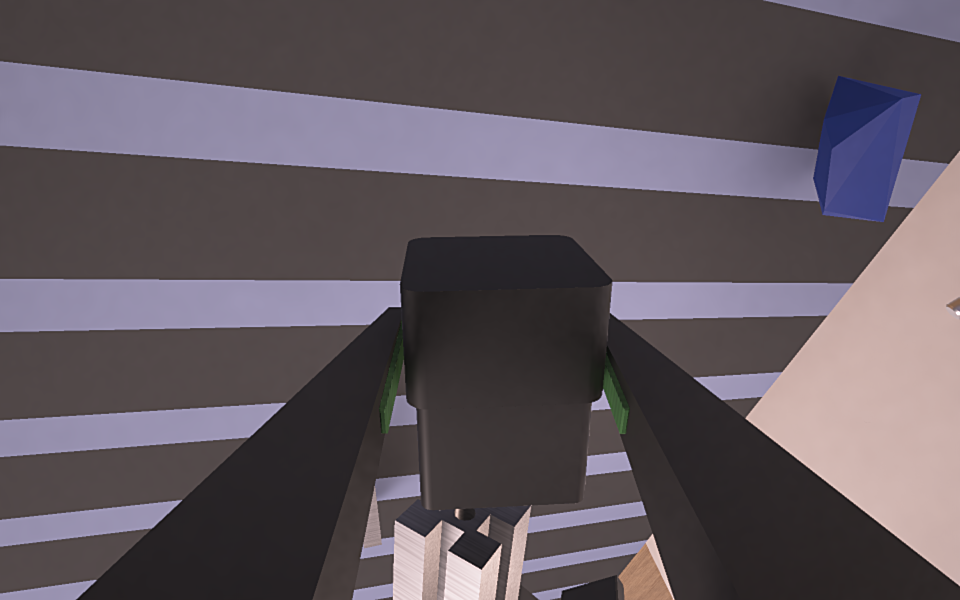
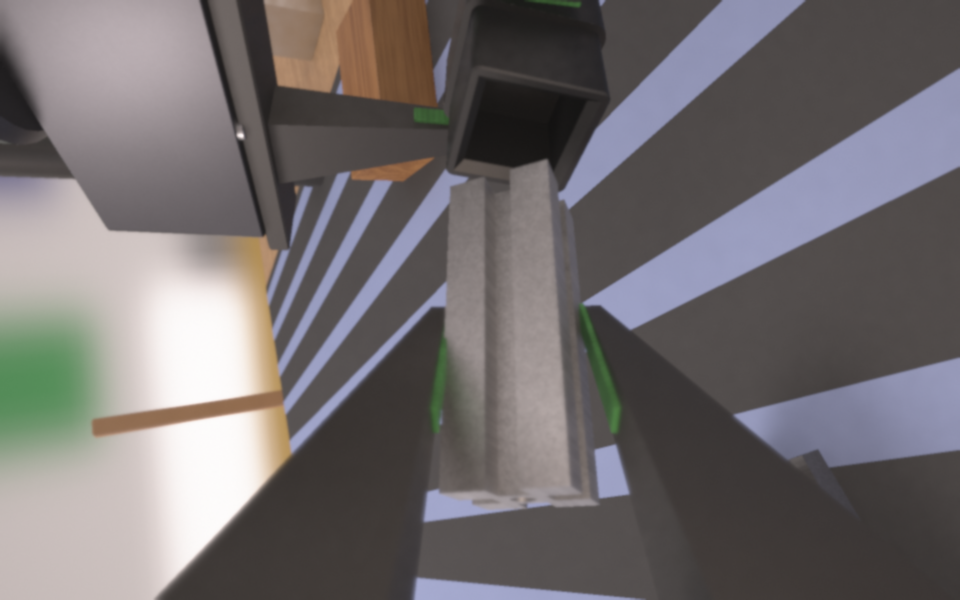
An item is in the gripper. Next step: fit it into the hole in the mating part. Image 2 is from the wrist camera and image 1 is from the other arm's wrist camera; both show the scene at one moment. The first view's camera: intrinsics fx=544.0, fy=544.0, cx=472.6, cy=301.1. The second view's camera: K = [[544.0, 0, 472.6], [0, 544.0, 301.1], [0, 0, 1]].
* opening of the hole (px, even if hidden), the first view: (495, 456)
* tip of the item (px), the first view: (465, 512)
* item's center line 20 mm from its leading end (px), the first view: (458, 585)
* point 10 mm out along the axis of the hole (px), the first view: (495, 498)
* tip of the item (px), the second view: (514, 203)
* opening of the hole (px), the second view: (522, 138)
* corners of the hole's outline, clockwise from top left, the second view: (486, 86), (588, 107), (552, 181), (463, 165)
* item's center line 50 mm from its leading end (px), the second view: (521, 445)
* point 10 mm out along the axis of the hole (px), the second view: (524, 172)
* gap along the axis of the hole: 13.0 mm
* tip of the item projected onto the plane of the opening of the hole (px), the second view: (512, 159)
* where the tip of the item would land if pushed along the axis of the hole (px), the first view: (464, 459)
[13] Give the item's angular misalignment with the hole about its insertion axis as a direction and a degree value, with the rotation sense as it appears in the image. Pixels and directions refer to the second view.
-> anticlockwise 36 deg
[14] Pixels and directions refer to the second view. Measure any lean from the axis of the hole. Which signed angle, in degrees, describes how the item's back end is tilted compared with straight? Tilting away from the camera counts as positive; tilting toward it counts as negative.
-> +5°
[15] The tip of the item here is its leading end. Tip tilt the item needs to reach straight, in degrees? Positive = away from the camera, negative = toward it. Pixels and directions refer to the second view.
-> +5°
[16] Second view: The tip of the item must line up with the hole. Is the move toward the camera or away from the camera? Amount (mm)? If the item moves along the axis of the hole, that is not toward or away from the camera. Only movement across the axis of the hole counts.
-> toward, 5.7 mm
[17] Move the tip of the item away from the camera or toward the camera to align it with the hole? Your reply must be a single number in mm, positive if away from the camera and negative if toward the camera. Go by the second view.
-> -5.7
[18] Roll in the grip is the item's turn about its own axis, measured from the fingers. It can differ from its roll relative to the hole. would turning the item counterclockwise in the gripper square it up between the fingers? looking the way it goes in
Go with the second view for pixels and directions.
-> no
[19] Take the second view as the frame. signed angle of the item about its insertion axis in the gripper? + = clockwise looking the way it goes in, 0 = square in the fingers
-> -21°
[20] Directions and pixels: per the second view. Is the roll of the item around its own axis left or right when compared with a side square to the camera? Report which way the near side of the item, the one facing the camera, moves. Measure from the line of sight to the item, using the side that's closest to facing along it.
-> left
